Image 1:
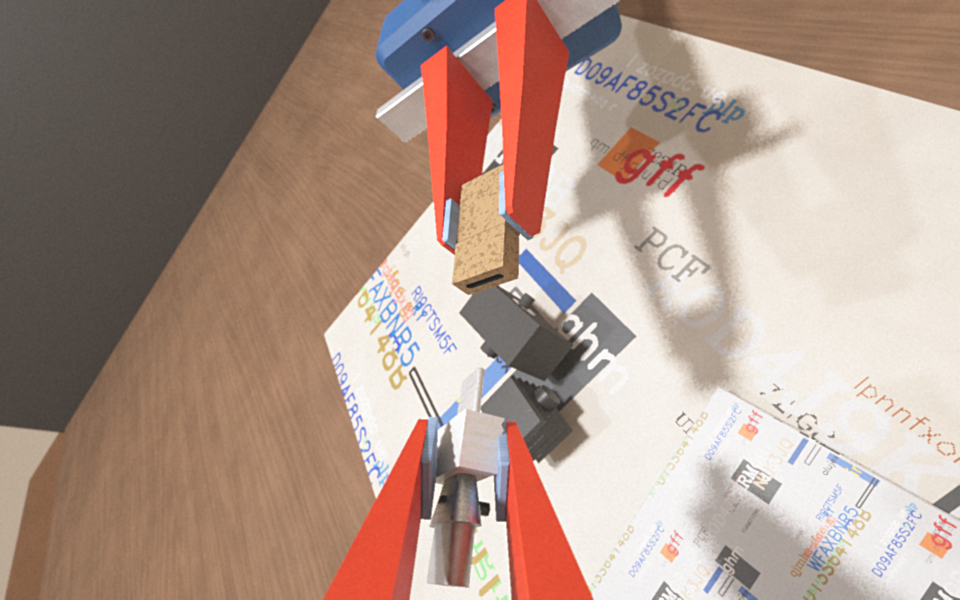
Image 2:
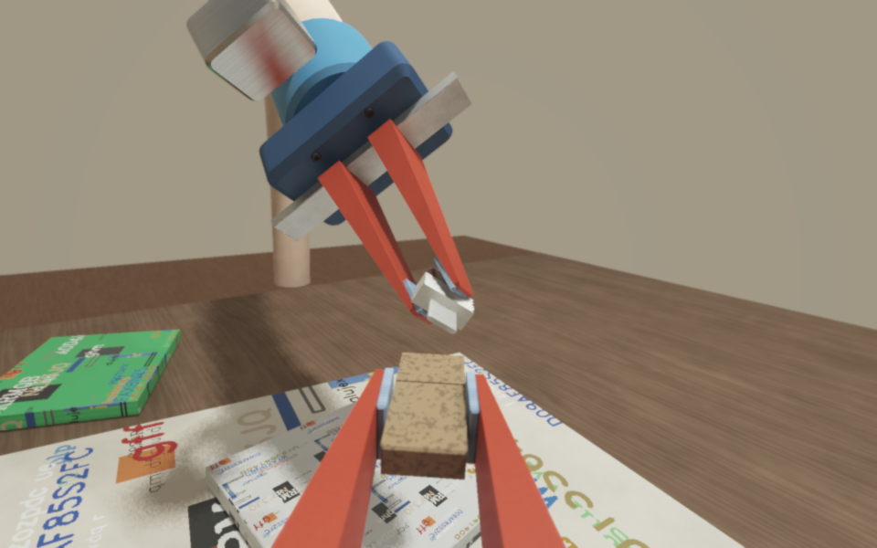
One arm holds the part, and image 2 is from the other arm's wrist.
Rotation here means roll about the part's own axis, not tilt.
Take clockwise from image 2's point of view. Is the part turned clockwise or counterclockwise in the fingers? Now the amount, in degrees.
21° counterclockwise
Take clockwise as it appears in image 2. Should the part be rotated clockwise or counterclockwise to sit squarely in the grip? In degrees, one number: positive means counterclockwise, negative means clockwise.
-21
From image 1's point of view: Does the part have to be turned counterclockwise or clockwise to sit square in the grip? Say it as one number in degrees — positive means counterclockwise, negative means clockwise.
21
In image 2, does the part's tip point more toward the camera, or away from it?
Toward
